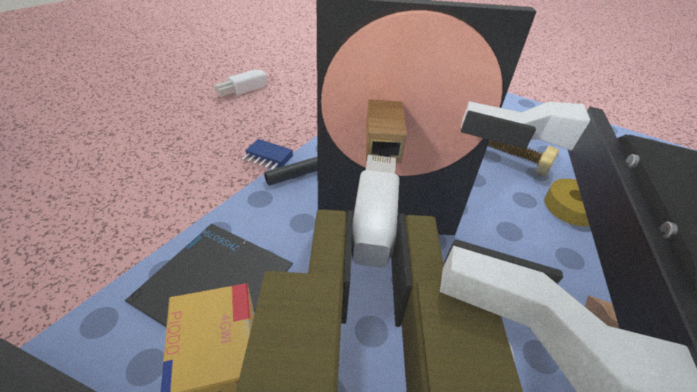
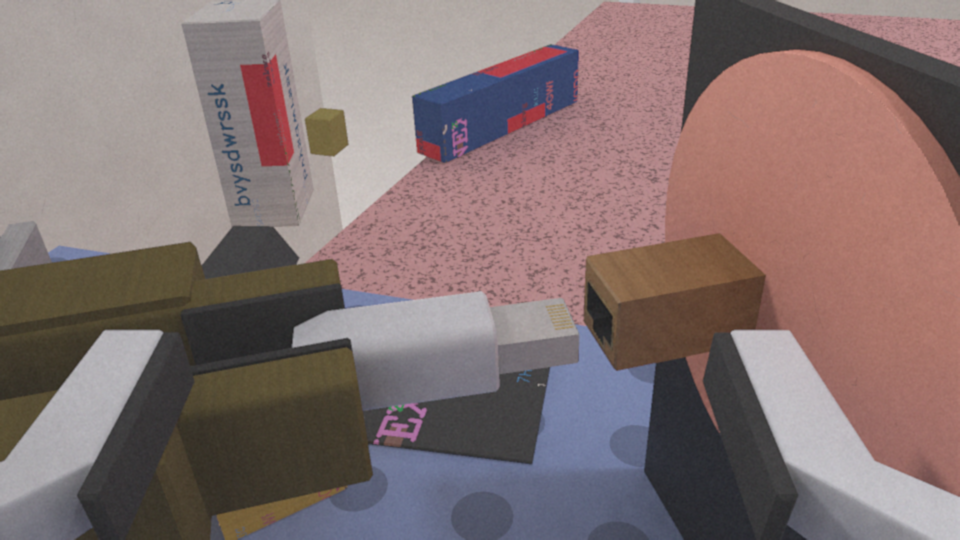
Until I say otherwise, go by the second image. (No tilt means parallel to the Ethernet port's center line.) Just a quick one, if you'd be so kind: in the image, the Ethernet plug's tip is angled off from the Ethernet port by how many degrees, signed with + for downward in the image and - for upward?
+3.0°

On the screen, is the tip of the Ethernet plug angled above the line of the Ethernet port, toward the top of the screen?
No

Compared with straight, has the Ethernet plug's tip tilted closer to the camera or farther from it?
Closer to the camera.

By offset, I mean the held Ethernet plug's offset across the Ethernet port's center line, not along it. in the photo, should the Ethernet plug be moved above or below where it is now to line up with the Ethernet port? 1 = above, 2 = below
1

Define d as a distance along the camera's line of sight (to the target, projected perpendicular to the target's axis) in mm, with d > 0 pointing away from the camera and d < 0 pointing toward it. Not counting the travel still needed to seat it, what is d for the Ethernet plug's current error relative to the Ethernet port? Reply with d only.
3.8

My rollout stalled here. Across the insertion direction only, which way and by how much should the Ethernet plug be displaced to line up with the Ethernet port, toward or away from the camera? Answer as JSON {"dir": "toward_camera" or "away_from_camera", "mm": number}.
{"dir": "toward_camera", "mm": 3.8}
